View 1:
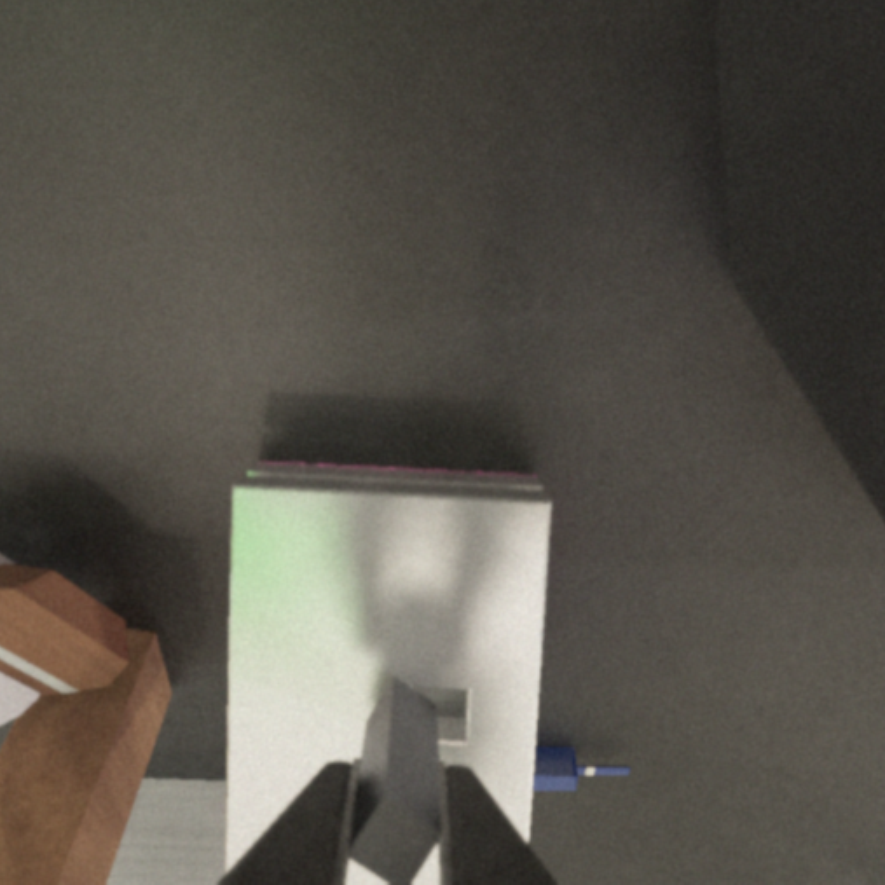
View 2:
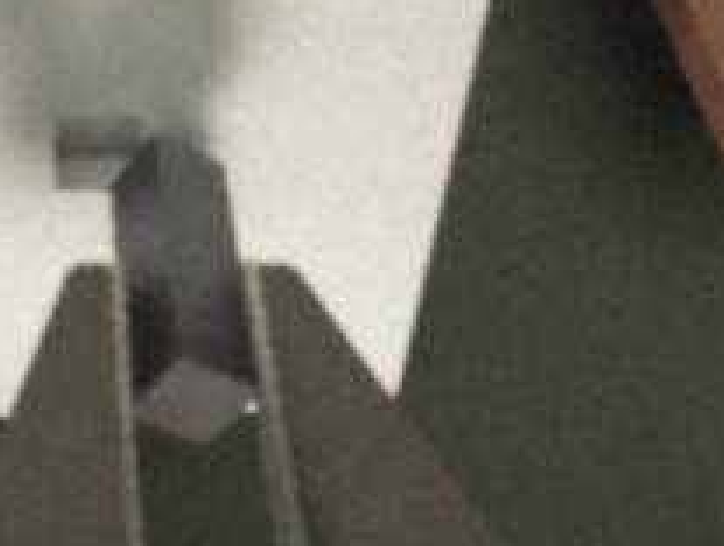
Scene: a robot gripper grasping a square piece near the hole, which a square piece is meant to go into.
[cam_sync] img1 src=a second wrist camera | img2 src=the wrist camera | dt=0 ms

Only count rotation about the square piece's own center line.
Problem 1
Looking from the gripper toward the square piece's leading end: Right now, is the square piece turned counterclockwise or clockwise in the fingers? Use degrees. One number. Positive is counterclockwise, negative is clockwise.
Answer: -30.1
